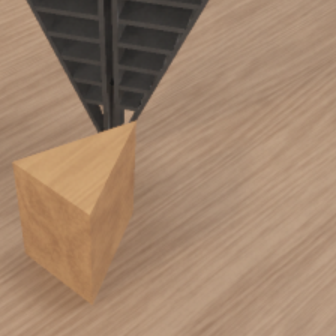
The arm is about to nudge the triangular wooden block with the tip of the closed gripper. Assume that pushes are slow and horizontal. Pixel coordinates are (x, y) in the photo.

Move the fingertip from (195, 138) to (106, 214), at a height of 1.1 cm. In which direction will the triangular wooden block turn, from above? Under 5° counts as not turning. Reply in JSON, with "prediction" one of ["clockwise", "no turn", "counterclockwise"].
{"prediction": "no turn"}
